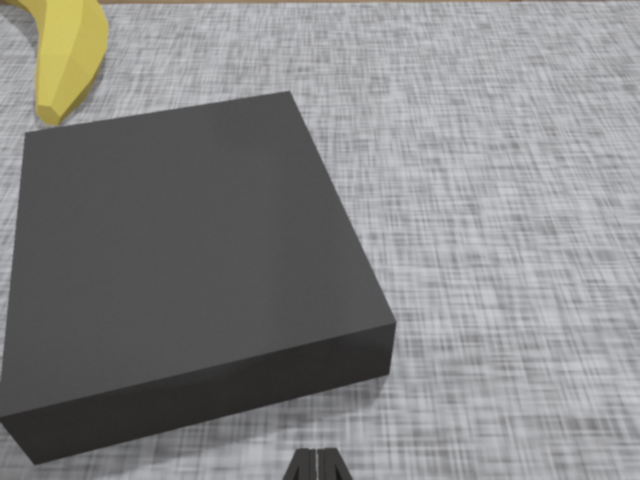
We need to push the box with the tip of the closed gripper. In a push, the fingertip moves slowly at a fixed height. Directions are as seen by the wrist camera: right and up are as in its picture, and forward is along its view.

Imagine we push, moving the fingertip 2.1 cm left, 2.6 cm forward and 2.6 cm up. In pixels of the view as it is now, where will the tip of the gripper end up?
(244, 333)

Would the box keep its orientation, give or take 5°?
Yes.

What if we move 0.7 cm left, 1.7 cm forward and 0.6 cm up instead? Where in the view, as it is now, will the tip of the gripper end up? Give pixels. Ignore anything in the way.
(291, 414)

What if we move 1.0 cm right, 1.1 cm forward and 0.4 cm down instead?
(354, 458)
